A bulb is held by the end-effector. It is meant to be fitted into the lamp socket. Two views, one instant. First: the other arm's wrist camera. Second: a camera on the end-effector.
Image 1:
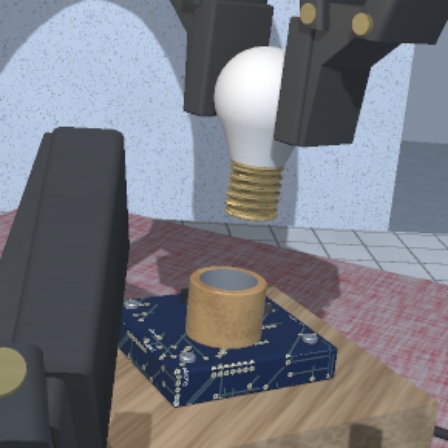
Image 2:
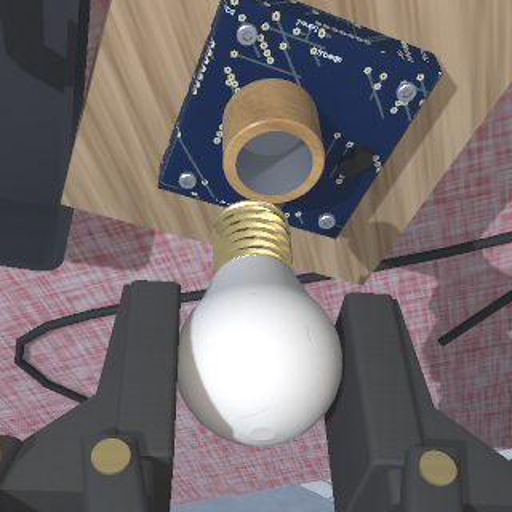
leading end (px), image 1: (250, 214)
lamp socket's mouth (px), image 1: (228, 279)
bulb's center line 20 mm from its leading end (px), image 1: (260, 136)
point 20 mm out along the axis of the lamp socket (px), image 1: (236, 206)
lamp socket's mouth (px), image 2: (274, 164)
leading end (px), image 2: (250, 227)
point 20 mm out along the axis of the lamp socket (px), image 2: (280, 231)
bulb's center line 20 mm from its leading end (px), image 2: (255, 312)
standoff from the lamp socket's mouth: 19.5 mm
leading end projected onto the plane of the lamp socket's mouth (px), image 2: (247, 162)
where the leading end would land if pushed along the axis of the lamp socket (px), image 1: (243, 285)

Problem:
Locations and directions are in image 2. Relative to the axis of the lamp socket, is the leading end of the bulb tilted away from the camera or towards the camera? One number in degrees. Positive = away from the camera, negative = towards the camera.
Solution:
-2

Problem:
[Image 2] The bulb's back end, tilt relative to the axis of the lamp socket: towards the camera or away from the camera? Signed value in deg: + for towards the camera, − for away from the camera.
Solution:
-2

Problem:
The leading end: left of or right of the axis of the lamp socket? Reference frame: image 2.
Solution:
left

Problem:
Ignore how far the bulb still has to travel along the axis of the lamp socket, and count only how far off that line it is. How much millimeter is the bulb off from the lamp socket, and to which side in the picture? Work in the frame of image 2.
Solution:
5.3 mm to the left

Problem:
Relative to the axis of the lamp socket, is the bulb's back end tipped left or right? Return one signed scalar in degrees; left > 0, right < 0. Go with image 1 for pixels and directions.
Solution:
-1
